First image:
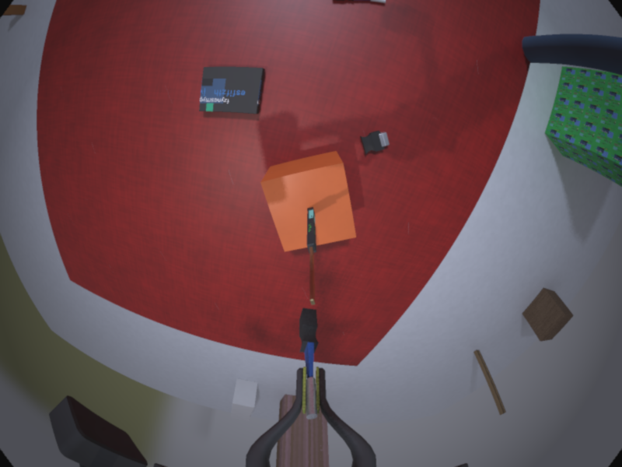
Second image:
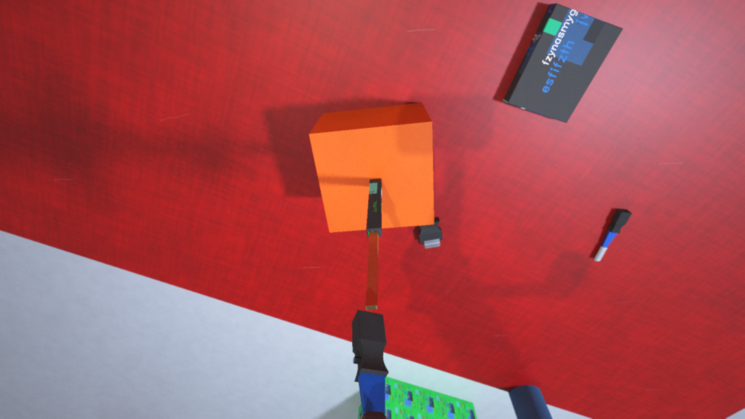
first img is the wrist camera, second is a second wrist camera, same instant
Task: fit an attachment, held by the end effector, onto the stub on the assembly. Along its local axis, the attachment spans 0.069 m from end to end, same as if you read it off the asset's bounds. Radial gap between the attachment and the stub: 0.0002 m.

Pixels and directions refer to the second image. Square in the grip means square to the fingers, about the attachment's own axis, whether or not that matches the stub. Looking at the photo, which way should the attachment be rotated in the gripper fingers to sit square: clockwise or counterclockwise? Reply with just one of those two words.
counterclockwise
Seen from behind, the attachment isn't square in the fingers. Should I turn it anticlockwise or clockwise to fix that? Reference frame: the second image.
anticlockwise
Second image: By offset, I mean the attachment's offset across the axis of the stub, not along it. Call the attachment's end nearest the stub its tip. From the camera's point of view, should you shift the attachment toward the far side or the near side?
The far side
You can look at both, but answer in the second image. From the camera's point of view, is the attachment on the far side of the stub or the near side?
The near side
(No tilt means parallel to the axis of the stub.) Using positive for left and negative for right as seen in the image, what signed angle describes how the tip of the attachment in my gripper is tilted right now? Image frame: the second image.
5°
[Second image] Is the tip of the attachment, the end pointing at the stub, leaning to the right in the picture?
No
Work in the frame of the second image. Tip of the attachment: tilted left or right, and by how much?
Left by 5°
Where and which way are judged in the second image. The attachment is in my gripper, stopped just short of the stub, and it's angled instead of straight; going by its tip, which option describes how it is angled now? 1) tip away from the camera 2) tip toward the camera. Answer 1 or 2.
2
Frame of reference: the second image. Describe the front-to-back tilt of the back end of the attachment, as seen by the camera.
Leaning away from the camera
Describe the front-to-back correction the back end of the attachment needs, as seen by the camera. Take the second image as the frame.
Leaning toward the camera
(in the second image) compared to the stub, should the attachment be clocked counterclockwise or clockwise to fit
counterclockwise
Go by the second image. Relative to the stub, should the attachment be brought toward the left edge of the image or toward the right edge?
It should be brought toward the right edge.
